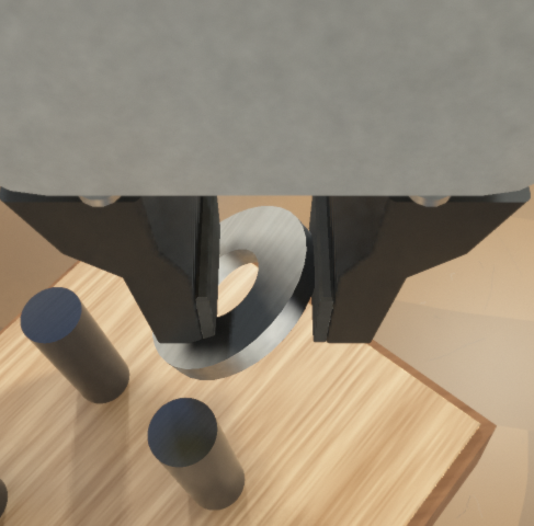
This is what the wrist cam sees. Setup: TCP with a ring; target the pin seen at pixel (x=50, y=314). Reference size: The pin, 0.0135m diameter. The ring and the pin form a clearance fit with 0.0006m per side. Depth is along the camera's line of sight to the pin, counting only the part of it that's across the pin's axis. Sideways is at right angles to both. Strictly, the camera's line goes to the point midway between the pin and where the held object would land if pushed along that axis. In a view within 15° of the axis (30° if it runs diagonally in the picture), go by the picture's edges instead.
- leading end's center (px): (239, 295)
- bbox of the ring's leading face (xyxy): [167, 220, 319, 381]
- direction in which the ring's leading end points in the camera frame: [0.58, 0.56, 0.59]
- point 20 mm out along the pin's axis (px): (10, 266)
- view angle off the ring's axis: 54 degrees
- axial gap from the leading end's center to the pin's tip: 16.2 mm
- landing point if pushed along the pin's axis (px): (251, 334)
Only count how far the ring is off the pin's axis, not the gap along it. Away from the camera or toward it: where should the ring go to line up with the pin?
Away from it
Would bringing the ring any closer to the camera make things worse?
Yes
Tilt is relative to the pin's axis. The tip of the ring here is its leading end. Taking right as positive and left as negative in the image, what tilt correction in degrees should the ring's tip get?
-19°
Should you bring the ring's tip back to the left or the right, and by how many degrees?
The left, 19°
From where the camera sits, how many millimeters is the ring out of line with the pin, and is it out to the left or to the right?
33.3 mm, to the right
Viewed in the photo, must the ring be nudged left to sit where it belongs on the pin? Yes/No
Yes
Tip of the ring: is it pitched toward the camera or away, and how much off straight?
Toward, 25°
